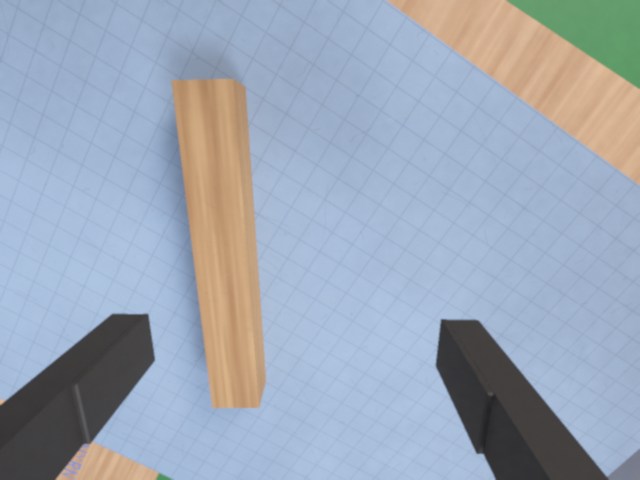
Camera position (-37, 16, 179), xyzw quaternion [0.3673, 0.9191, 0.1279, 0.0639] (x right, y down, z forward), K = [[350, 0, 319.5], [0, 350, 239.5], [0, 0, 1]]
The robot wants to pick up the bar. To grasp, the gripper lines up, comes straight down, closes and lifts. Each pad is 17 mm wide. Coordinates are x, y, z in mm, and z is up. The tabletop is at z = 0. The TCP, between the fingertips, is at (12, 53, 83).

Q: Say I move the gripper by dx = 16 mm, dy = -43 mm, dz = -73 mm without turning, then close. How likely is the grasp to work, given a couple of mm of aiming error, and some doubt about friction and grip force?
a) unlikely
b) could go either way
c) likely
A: c

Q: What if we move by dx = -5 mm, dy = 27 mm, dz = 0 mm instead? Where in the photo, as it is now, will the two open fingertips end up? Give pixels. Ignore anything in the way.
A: (228, 381) and (504, 387)
